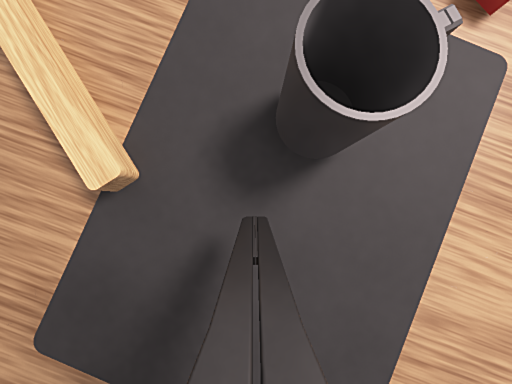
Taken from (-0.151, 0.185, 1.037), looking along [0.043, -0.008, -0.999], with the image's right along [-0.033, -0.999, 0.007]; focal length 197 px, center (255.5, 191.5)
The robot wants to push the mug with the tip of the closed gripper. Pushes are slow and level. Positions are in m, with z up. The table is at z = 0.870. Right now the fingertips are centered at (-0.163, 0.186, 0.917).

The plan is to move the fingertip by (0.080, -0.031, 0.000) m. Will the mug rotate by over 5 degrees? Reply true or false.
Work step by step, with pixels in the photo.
The push goes from (254, 220) to (300, 89).
In the photo, it goes mostly up.
The center of mass is at (339, 93). Projected to the push's height, it's at (347, 83).
The push's line passes left of the center of mass.
Pushing up, left of the center of mass, turns it clockwise.
Answer: true

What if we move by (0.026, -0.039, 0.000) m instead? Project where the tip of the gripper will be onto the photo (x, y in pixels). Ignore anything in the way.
(317, 176)

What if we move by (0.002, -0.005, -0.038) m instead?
(261, 212)

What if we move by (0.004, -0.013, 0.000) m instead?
(275, 212)

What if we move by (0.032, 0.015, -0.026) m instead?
(233, 174)
